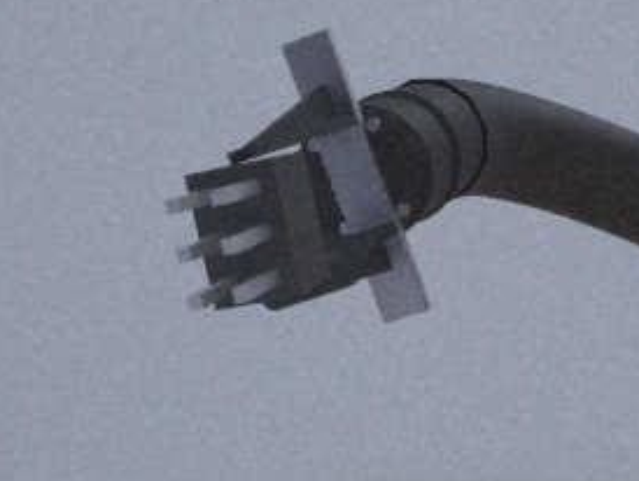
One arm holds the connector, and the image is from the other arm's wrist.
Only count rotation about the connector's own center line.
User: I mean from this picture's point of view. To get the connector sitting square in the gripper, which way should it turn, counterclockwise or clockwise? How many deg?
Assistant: 7 degrees counterclockwise
